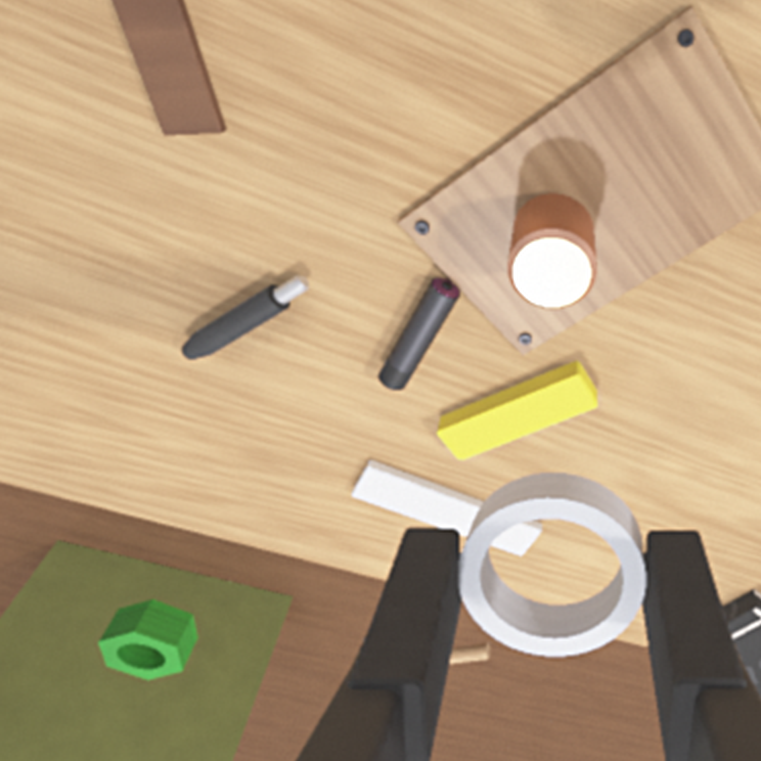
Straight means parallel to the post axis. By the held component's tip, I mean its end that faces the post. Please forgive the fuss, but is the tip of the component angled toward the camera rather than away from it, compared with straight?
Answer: No

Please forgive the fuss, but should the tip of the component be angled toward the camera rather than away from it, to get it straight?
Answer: Yes

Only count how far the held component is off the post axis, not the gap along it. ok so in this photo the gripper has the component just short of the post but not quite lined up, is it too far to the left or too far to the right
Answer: too far to the right

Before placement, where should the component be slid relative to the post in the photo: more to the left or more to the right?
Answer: It should be slid more to the left.

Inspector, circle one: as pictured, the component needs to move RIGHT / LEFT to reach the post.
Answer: Left

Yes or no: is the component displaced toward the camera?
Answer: No

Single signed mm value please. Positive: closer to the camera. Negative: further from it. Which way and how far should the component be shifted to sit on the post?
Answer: 13

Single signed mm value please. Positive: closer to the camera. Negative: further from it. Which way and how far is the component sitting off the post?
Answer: -13

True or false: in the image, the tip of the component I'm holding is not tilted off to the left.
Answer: True

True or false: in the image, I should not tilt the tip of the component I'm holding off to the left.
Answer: False

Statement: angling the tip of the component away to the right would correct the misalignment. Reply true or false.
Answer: false
